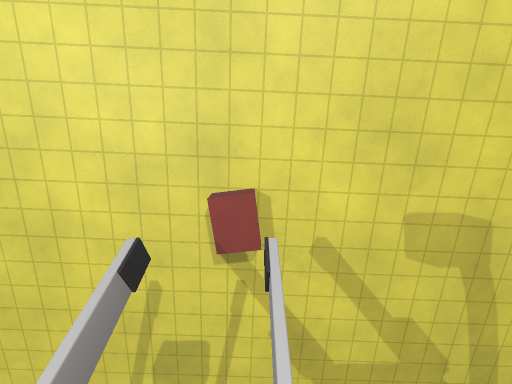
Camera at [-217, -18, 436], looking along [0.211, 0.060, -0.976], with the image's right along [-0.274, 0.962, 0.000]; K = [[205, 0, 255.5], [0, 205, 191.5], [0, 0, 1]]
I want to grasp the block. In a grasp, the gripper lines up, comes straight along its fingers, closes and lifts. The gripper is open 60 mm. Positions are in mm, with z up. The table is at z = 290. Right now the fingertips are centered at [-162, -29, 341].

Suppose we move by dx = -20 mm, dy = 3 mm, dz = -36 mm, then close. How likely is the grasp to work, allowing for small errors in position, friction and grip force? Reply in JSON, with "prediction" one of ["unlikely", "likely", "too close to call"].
{"prediction": "likely"}
